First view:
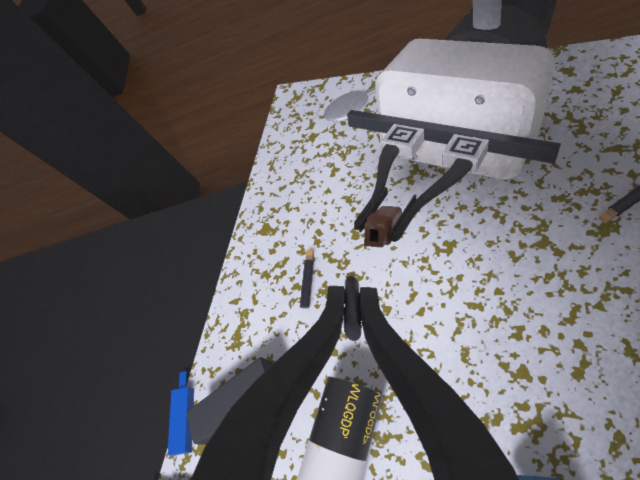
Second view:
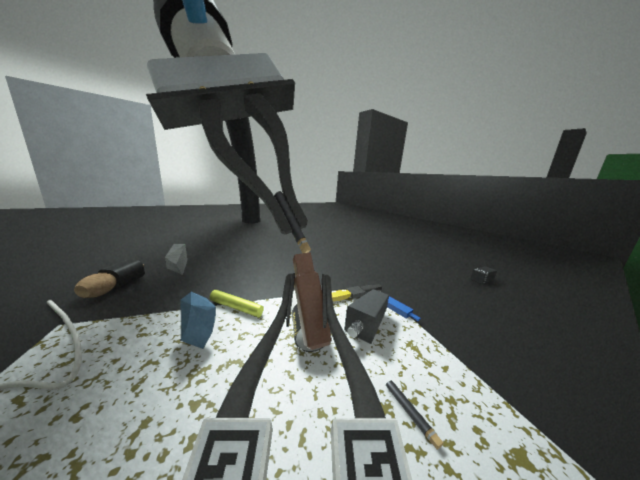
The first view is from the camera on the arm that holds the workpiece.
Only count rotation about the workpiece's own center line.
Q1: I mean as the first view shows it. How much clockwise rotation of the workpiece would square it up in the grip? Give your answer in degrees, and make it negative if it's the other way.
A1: 18

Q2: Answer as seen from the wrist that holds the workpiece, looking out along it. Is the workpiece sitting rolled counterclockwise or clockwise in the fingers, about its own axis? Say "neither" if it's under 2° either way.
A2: counterclockwise
